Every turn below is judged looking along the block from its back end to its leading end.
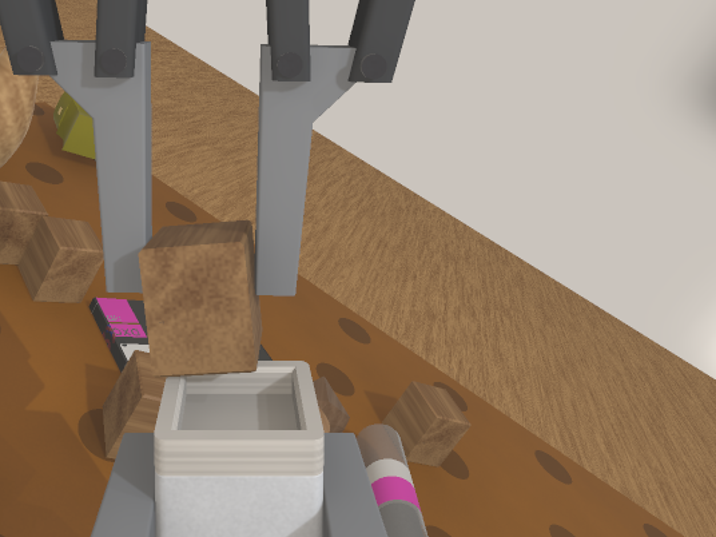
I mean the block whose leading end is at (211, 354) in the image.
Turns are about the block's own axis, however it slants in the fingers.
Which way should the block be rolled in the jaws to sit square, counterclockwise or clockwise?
Counterclockwise
